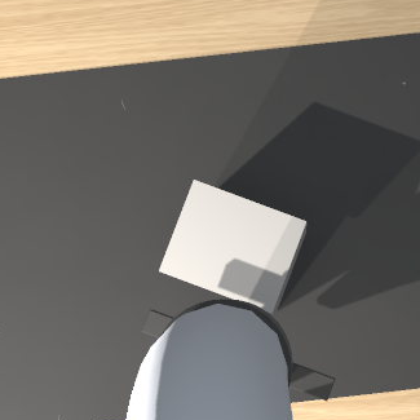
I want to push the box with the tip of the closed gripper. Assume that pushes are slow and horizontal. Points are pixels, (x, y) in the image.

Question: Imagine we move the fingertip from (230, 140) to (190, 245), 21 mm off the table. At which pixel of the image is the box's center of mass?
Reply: (238, 250)

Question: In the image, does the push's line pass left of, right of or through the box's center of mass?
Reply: Left of it

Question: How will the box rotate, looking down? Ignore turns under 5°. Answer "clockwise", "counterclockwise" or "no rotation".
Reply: counterclockwise
